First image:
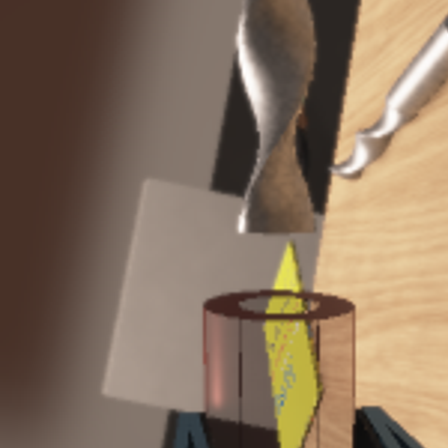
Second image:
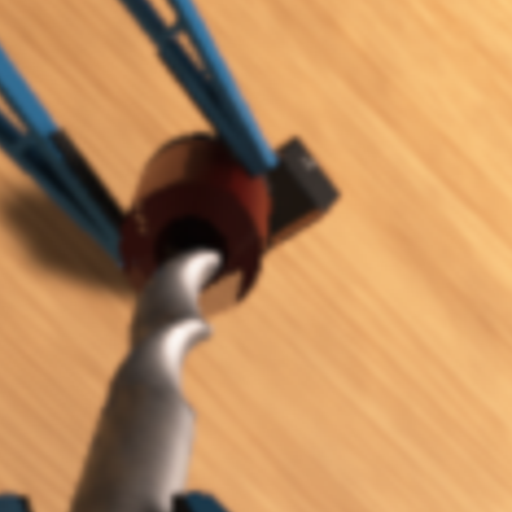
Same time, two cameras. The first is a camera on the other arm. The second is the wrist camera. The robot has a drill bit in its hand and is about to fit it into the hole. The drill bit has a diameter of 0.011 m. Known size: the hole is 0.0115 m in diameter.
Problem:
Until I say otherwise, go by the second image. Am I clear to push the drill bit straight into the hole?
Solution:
Yes. It's lined up and straight, so guide it straight in.
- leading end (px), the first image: (277, 231)
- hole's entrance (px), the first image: (278, 304)
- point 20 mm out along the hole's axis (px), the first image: (276, 167)
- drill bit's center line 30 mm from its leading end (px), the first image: (276, 22)
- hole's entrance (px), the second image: (190, 250)
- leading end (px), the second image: (185, 273)
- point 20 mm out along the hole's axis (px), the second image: (180, 295)
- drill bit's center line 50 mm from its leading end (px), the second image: (150, 412)
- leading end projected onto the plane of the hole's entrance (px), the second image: (190, 250)
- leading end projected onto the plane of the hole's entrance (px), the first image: (278, 304)
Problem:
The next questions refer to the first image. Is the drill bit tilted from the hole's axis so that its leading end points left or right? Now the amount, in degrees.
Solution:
0°
